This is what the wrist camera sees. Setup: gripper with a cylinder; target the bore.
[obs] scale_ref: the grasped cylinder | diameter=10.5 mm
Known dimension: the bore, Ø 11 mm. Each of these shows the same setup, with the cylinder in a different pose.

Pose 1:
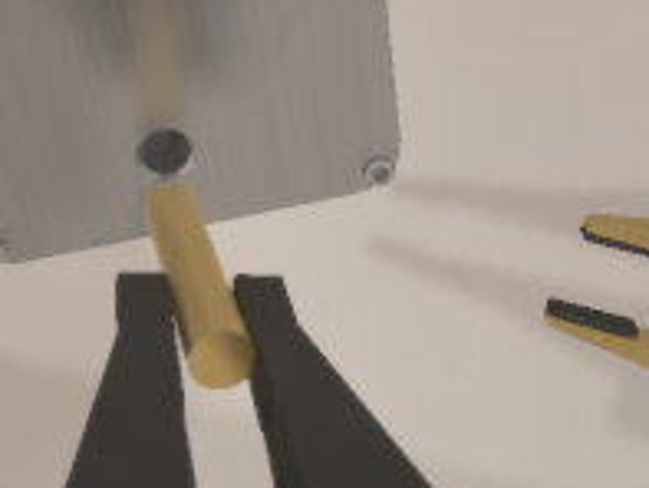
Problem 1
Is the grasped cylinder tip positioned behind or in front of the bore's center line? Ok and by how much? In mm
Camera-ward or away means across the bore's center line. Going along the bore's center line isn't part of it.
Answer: Behind, 3.6 mm
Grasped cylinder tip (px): (170, 207)
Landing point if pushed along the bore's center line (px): (165, 169)
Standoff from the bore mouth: 14.3 mm

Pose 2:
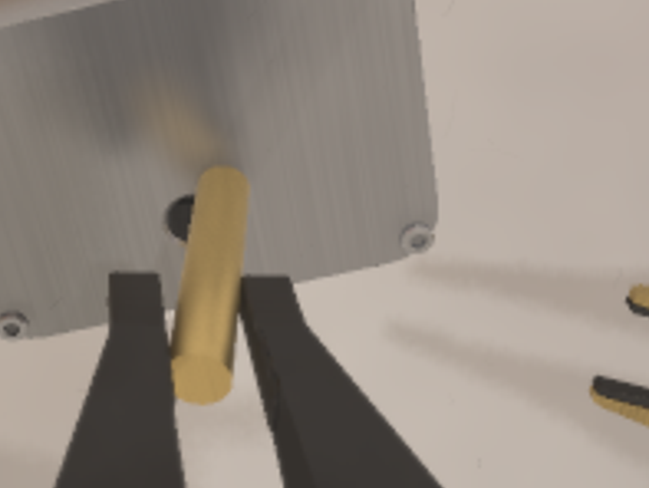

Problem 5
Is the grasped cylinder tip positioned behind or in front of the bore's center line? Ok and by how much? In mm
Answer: In front, 6.8 mm
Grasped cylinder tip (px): (223, 188)
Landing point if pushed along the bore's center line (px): (222, 184)
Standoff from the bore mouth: 1.6 mm

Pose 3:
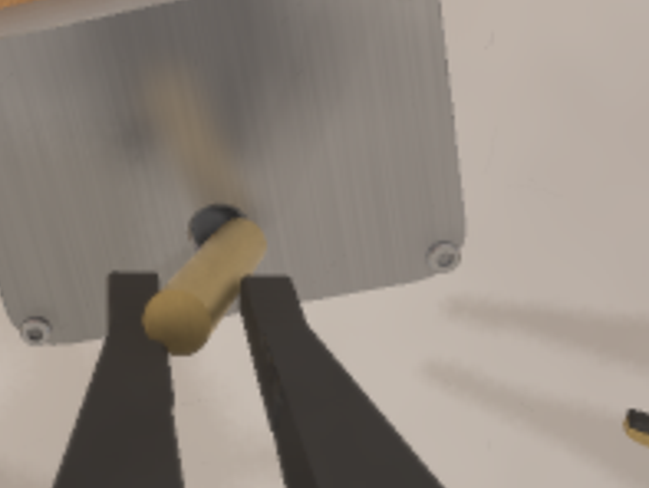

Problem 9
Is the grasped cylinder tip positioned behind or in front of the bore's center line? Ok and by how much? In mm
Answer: Behind, 1.7 mm
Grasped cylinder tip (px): (240, 243)
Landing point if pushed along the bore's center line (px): (239, 236)
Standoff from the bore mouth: 3.3 mm

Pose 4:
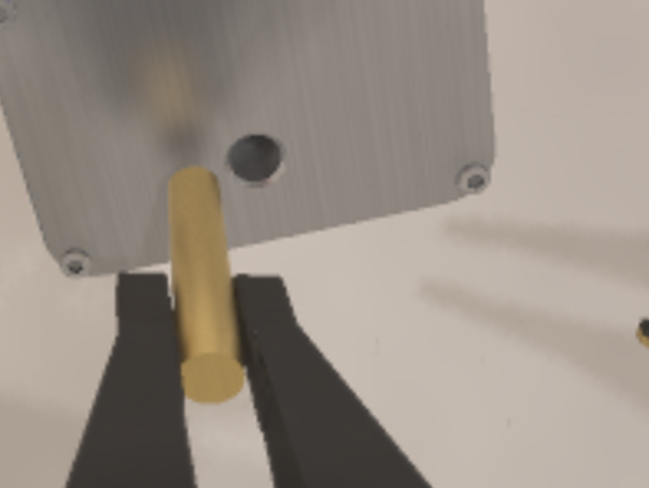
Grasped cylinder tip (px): (193, 188)
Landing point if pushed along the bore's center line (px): (189, 164)
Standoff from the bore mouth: 10.5 mm

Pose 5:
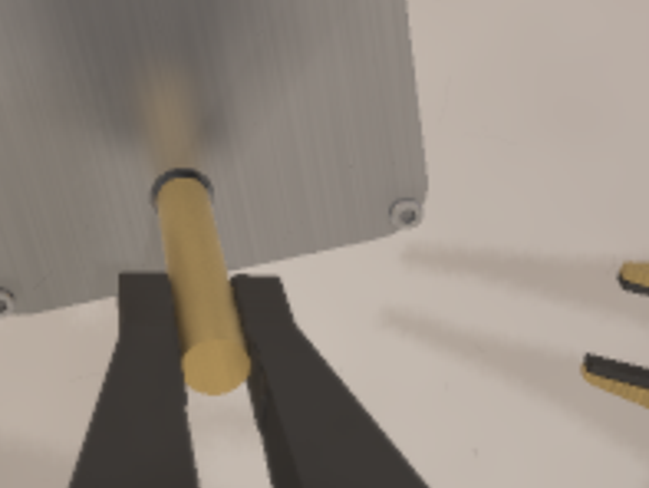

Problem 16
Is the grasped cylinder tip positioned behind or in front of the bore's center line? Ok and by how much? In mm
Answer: 0.0 mm
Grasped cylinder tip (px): (182, 200)
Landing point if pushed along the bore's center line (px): (181, 196)
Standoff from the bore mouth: 1.9 mm

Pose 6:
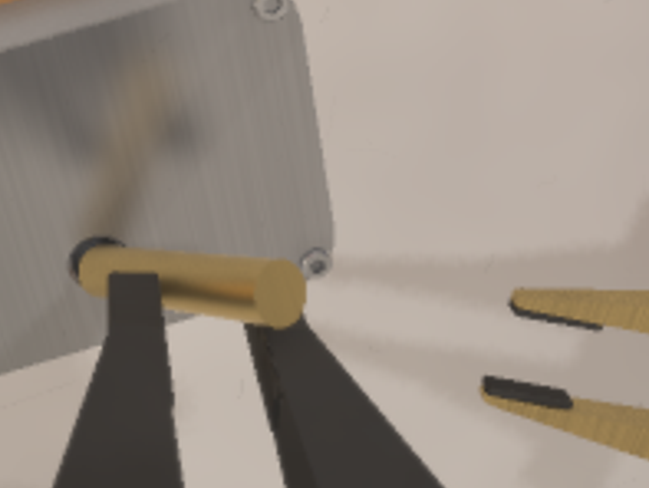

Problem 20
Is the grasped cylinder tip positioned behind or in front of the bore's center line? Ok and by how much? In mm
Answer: 0.0 mm
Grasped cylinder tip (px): (101, 271)
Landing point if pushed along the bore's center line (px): (99, 263)
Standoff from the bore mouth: 3.1 mm

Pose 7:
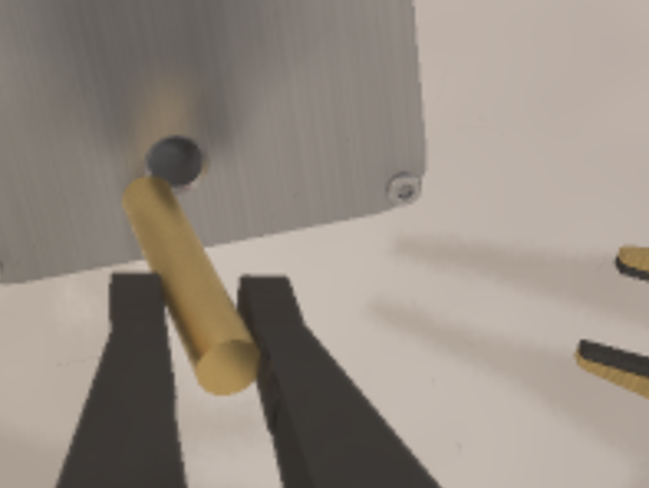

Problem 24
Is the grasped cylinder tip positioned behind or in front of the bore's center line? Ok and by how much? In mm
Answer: Behind, 5.9 mm
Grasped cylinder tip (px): (147, 198)
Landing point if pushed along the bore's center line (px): (147, 196)
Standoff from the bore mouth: 1.1 mm

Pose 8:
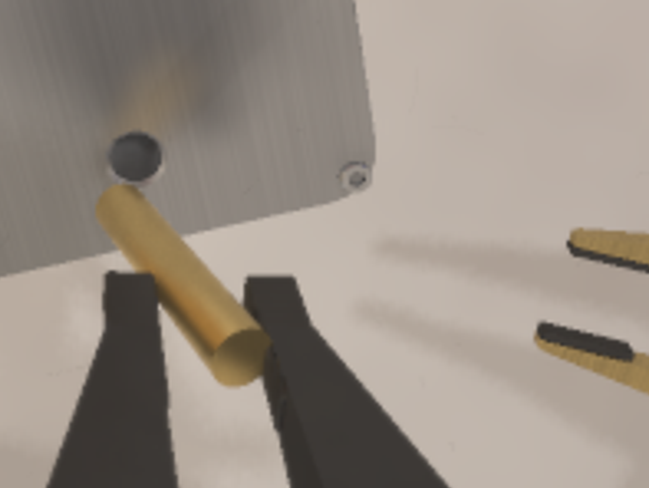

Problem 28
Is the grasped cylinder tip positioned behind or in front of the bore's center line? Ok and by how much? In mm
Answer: Behind, 5.3 mm
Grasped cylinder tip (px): (120, 207)
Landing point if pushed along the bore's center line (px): (118, 184)
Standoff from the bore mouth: 10.6 mm
